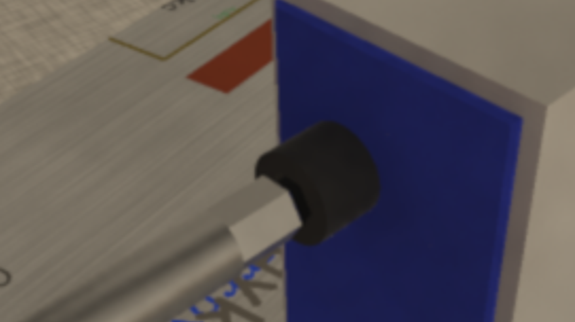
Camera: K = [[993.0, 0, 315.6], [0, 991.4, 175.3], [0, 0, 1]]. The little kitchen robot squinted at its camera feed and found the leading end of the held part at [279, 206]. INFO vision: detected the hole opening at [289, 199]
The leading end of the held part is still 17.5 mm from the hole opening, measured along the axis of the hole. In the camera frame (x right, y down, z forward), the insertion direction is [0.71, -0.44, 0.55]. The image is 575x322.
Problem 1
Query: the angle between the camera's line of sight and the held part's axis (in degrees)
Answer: 60
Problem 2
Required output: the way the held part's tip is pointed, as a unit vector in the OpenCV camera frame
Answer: [0.71, -0.44, 0.54]
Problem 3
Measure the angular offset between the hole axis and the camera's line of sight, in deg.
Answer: 59
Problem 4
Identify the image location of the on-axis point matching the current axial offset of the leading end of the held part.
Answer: [203, 253]
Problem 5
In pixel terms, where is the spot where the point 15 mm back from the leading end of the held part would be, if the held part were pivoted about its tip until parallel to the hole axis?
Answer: [185, 264]
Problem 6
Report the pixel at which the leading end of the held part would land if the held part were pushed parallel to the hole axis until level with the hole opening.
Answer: [374, 147]
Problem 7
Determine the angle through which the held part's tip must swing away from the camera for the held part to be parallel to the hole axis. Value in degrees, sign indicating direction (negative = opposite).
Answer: 0
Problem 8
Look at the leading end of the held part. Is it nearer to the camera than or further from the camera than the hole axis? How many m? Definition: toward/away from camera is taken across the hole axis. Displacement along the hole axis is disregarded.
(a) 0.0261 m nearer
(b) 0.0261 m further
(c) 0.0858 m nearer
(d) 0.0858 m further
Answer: a
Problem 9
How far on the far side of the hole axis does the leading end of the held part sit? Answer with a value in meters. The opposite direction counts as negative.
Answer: -0.0261
